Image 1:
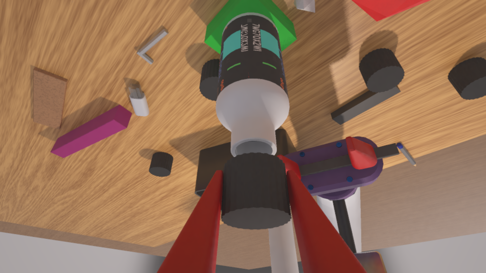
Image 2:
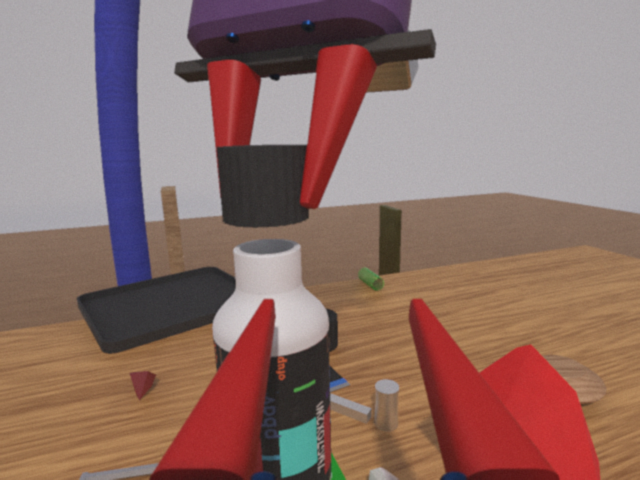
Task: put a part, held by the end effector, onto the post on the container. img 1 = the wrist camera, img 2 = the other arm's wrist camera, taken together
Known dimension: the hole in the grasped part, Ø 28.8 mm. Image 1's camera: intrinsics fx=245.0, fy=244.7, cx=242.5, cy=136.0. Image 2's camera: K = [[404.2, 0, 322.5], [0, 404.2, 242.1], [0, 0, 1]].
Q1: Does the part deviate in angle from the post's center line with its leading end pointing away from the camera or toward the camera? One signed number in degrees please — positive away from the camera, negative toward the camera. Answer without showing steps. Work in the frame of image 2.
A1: 0
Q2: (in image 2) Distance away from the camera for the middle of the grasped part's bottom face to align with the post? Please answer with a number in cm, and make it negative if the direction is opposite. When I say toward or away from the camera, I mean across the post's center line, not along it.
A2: -0.04
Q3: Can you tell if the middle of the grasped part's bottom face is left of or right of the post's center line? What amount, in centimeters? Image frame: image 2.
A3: 0.03 cm right
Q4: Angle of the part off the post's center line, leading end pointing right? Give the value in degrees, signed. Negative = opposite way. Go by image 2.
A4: 0
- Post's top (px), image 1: (253, 151)
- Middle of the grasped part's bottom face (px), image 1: (254, 168)
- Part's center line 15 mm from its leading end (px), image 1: (255, 193)
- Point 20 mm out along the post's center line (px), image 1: (254, 182)
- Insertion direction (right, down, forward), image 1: [0.00, -0.81, 0.59]
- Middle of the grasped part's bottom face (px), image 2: (266, 218)
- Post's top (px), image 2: (267, 246)
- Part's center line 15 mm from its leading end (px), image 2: (264, 180)
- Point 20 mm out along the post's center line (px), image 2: (264, 198)
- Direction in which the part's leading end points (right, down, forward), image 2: [0.02, 0.97, 0.26]
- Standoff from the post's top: 1.17 cm
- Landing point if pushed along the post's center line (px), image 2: (268, 246)
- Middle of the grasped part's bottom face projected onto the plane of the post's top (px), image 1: (253, 151)
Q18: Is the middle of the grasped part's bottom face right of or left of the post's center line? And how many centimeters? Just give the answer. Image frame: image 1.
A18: 0.01 cm right
